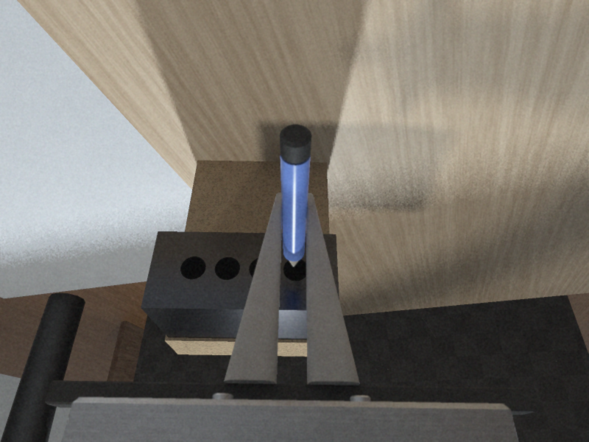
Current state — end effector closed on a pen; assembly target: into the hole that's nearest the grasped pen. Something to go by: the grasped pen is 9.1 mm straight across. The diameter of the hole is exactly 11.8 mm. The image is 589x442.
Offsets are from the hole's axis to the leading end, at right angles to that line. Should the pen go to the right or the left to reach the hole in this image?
The right

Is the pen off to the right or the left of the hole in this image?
The left
